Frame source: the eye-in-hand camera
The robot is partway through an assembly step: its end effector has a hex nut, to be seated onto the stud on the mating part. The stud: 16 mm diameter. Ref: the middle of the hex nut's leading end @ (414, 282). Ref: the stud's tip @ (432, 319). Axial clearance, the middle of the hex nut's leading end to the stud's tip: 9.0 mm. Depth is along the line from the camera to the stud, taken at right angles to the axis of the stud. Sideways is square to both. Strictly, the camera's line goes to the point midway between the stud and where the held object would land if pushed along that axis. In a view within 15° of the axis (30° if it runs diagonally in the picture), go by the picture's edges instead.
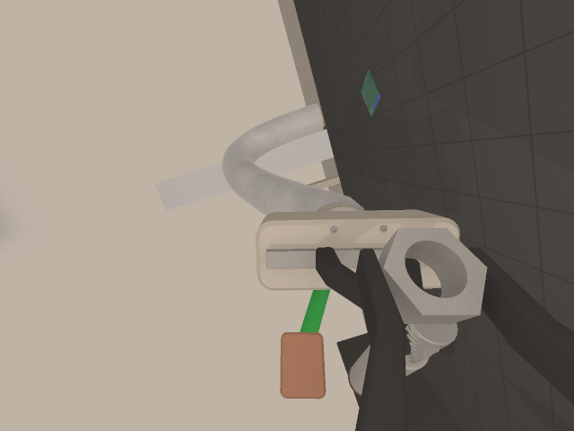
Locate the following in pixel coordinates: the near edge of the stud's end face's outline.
(420, 333)
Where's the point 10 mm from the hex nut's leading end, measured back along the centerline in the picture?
(429, 271)
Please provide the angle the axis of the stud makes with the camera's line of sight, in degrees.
33 degrees
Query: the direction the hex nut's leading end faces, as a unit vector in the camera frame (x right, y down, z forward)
[-0.01, 0.53, 0.85]
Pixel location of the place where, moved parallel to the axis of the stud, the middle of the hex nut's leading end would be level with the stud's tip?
(405, 294)
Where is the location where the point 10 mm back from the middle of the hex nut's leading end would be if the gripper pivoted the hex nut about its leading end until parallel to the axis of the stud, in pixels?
(426, 266)
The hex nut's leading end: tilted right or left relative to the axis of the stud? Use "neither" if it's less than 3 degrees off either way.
Left
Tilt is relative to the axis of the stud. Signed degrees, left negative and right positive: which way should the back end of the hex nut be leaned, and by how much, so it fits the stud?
-8°
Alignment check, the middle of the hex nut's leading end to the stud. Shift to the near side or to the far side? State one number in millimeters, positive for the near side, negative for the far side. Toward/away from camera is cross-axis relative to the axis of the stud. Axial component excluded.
0.5
